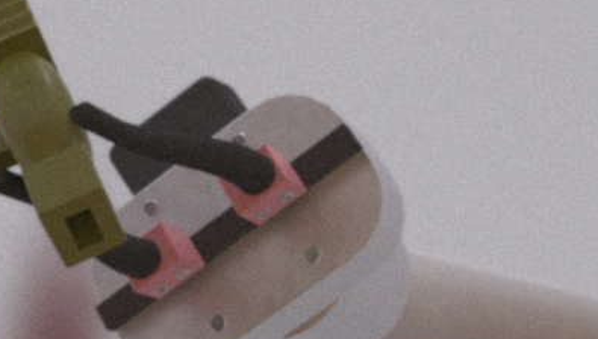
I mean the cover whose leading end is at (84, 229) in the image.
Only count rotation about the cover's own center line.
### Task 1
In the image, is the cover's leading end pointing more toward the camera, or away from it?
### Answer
toward
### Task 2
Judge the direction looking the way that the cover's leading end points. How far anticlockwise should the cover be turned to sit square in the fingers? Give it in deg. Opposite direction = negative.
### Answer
-21
